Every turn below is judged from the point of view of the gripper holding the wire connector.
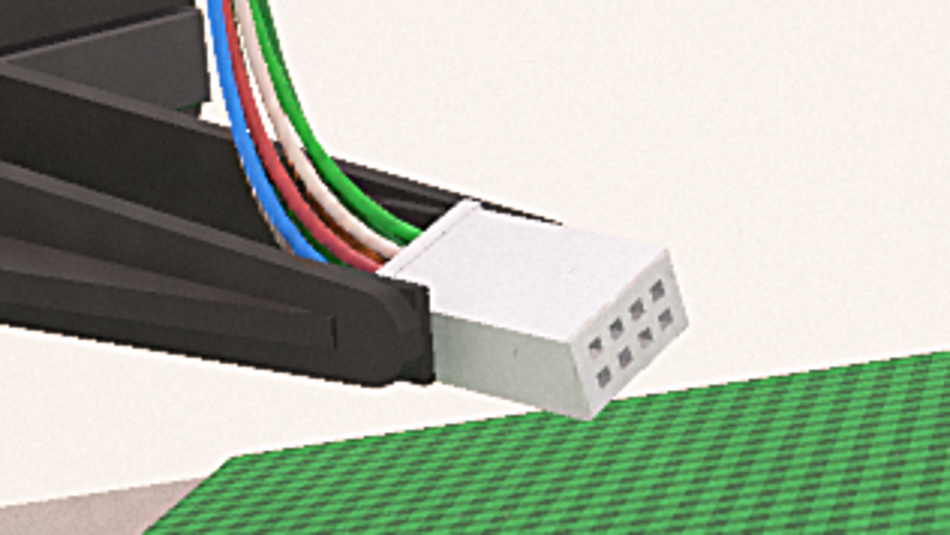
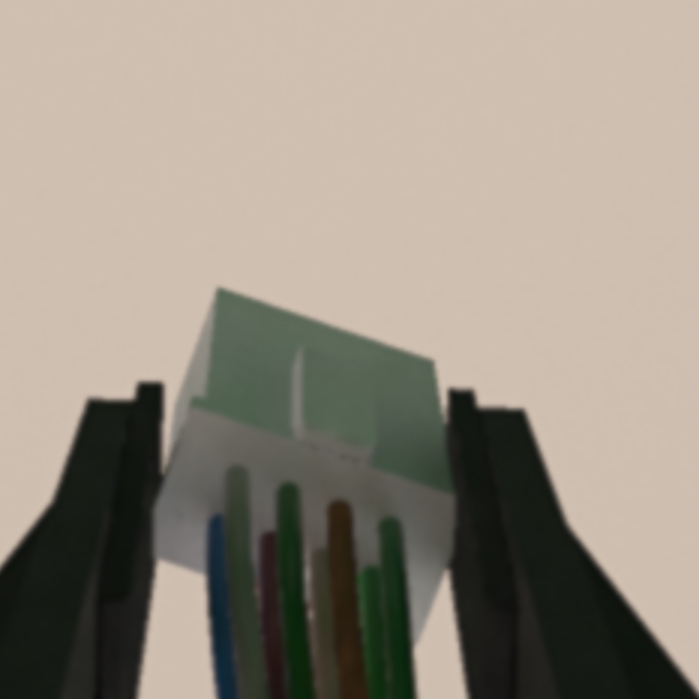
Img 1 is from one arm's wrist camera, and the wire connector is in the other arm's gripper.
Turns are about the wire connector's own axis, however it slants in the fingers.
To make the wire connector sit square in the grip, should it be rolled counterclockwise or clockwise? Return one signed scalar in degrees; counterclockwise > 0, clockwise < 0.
18

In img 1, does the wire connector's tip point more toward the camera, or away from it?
Toward

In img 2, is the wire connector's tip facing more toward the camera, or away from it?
Away
